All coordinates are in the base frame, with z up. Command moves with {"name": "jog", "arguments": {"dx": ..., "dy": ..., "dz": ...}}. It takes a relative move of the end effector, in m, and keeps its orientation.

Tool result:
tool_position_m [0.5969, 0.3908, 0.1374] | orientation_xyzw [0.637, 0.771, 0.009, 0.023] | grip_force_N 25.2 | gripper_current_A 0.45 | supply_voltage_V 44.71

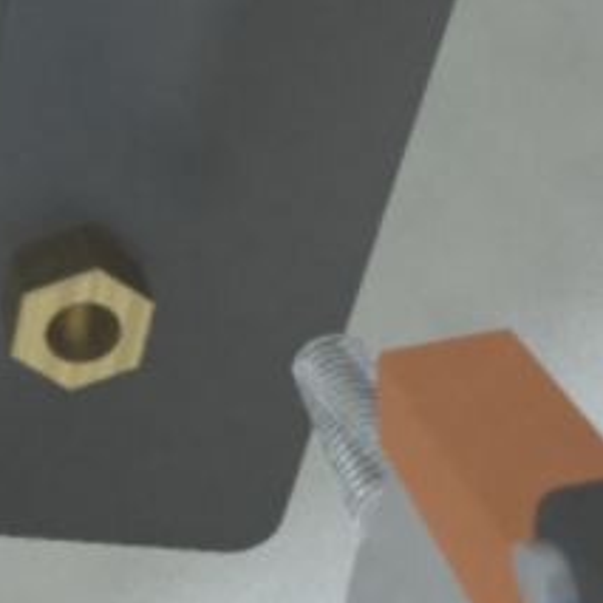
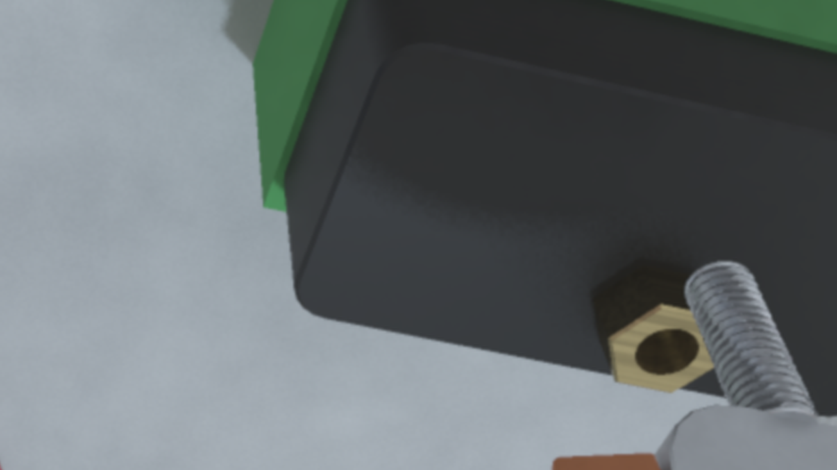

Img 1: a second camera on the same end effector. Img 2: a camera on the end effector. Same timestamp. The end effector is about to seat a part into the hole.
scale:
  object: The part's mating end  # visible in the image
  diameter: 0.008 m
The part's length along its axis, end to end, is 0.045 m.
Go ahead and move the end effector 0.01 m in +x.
{"name": "jog", "arguments": {"dx": 0.0100, "dy": 0.0000, "dz": 0.0000}}
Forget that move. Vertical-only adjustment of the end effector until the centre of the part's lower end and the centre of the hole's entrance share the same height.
{"name": "jog", "arguments": {"dx": 0.0000, "dy": 0.0000, "dz": -0.0130}}
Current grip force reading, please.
25.2 N
